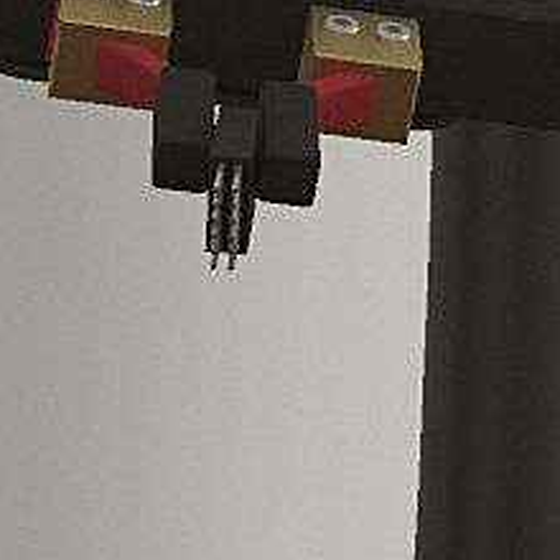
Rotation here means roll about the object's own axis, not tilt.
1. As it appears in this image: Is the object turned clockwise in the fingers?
No
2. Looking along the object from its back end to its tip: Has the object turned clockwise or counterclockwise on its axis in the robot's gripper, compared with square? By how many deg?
Clockwise, 6 degrees
